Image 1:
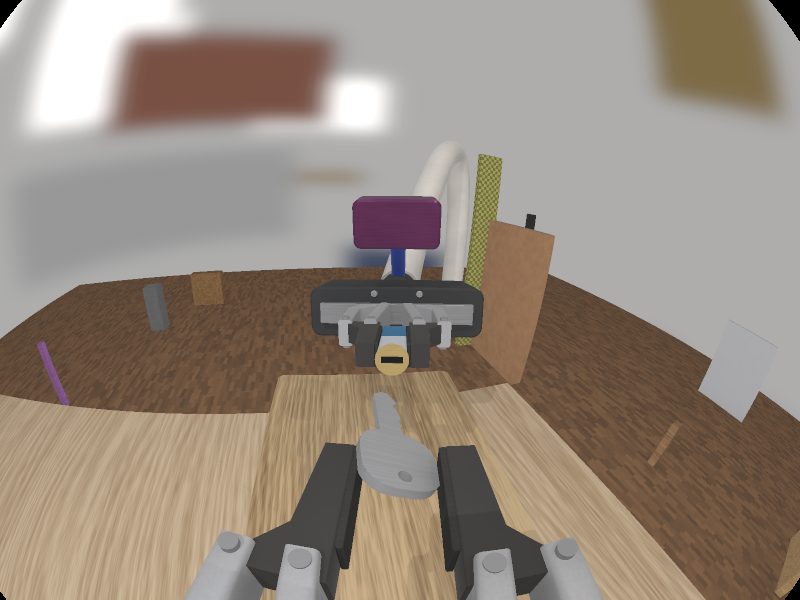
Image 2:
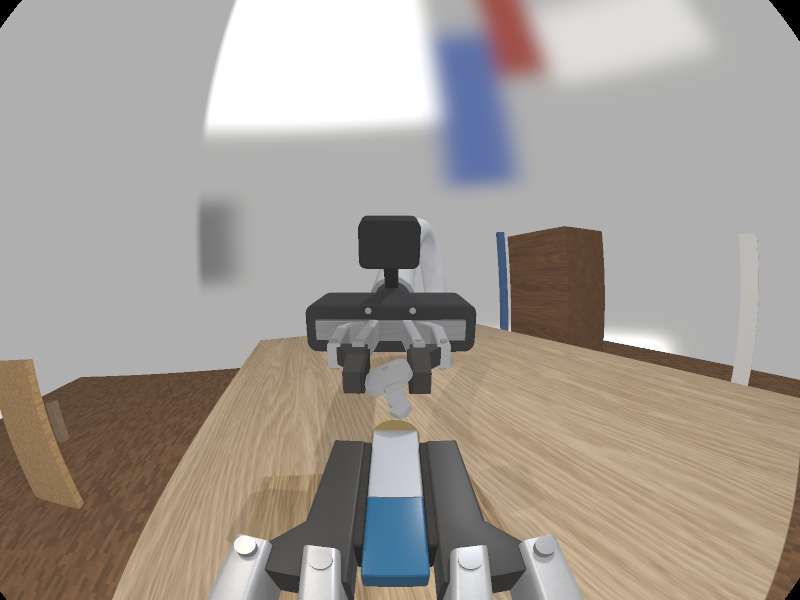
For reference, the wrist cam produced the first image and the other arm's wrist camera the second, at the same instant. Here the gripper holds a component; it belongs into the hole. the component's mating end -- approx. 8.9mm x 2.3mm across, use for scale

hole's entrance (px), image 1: (391, 359)
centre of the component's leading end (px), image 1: (383, 395)
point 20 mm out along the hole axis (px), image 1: (390, 379)
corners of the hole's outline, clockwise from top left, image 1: (380, 356), (403, 356), (402, 363), (380, 362)
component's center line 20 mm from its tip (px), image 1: (390, 427)
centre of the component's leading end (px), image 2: (402, 416)
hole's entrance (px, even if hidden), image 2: (395, 438)
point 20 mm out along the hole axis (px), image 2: (395, 402)
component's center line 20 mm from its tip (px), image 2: (393, 392)
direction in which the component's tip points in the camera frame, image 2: [0.17, 0.21, -0.96]
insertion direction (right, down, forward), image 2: [0.00, 0.28, -0.96]
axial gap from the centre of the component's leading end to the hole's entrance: 20.6 mm
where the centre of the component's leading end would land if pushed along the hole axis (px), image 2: (403, 453)
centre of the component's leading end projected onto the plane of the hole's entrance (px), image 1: (385, 373)
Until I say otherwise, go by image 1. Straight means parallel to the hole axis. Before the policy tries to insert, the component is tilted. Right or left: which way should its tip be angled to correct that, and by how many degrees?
Right, 10 degrees
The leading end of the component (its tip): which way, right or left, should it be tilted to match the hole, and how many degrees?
Right, 10°
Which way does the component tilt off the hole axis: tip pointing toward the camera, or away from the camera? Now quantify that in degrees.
3° toward
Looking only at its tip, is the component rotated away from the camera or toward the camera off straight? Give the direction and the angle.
Toward the camera, 3°
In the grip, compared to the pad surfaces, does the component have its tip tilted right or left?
left
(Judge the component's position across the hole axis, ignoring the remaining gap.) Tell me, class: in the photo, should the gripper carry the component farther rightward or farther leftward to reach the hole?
It should carry it farther rightward.
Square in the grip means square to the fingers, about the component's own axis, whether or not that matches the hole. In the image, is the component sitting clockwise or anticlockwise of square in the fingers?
clockwise
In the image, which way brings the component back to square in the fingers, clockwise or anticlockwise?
anticlockwise
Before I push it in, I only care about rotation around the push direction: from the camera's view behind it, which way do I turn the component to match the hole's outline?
Counterclockwise
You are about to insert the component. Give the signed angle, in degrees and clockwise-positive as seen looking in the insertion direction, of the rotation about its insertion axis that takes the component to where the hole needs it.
-23°
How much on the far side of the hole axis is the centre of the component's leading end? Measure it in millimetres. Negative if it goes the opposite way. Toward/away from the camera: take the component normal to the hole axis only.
6.9
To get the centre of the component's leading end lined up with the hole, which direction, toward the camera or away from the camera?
toward
